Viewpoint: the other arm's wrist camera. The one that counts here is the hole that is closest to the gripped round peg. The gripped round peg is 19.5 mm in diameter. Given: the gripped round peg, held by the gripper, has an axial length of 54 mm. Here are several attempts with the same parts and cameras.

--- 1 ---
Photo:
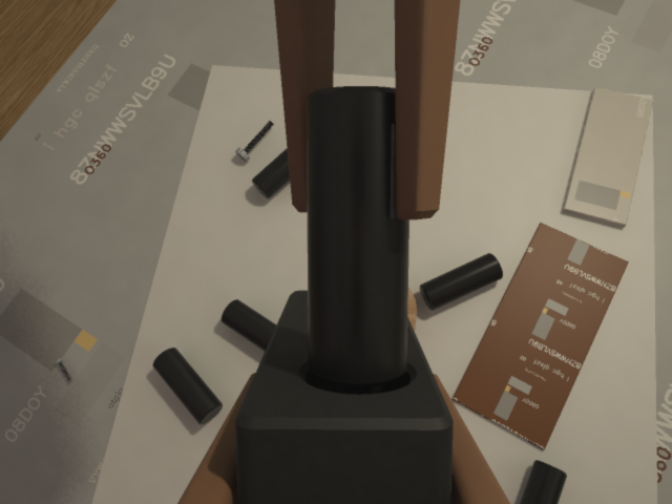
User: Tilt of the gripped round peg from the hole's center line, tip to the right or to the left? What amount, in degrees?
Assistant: 0.0°
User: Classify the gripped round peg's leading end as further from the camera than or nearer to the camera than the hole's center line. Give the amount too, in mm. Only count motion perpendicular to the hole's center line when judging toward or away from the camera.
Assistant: 0 mm
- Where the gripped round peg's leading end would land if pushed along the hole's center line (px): (357, 371)

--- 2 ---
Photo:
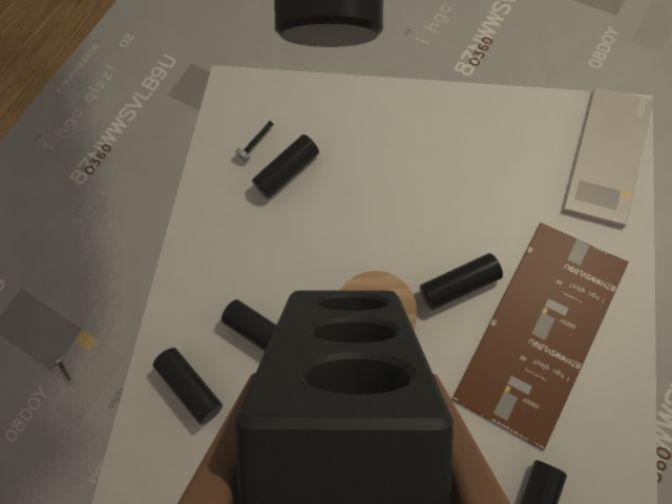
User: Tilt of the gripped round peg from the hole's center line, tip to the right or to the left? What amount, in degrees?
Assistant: 0.0°
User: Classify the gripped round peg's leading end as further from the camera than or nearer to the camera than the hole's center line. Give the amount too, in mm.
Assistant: Nearer, 1 mm
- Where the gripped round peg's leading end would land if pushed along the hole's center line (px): (330, 372)

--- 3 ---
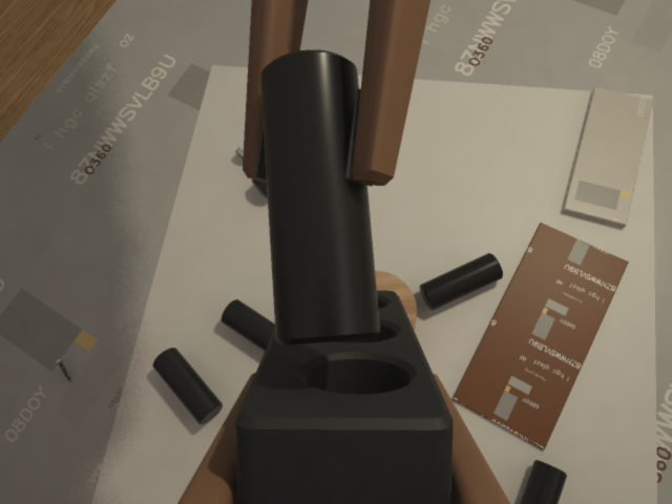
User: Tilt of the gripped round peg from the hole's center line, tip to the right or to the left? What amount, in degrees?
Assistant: Right, 4.5°
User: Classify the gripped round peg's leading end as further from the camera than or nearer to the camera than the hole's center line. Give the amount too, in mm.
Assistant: Nearer, 6 mm
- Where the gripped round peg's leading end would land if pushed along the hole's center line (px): (328, 382)

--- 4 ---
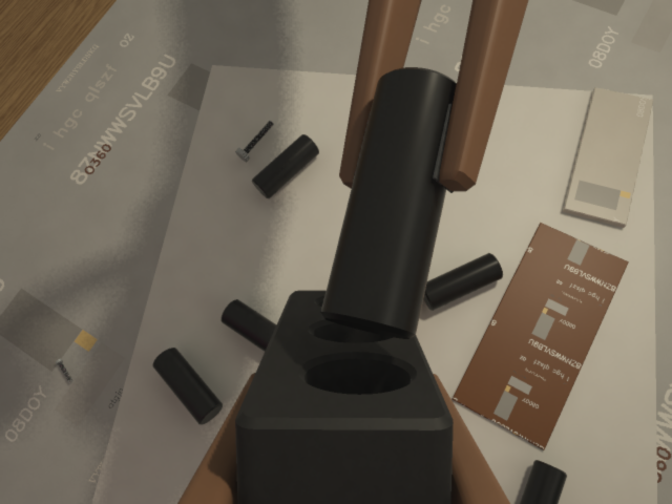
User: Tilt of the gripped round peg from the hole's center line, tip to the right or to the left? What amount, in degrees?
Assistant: Left, 12.8°
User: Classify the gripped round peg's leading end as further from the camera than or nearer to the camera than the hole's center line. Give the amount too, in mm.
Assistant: Further, 2 mm
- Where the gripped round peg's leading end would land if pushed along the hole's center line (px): (366, 366)

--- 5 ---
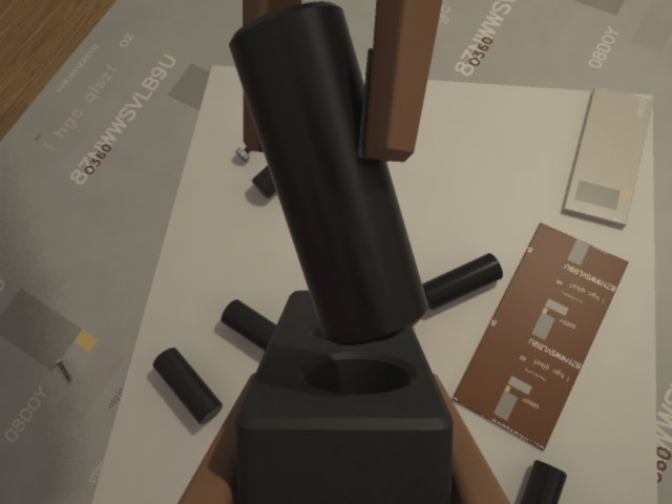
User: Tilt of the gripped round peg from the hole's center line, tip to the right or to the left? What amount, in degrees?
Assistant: Right, 16.9°
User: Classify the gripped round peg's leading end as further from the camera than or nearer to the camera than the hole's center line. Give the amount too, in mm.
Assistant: Nearer, 9 mm
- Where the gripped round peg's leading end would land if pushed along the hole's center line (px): (376, 388)

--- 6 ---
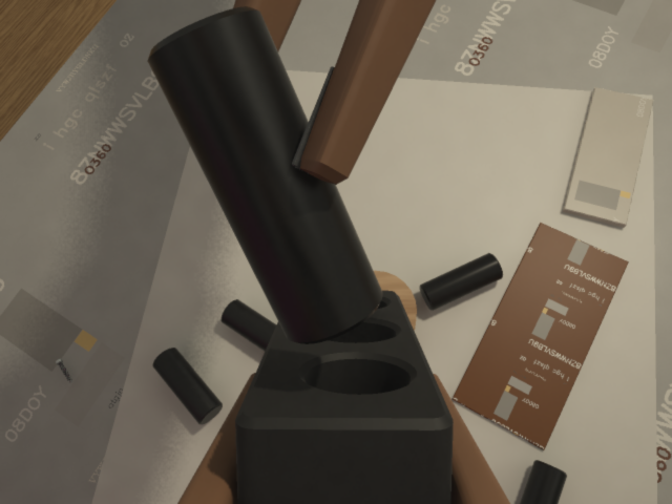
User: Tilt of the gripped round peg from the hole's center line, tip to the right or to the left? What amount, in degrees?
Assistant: Right, 23.2°
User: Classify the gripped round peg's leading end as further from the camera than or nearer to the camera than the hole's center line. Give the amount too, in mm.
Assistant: Nearer, 6 mm
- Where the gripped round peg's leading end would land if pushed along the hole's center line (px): (335, 383)
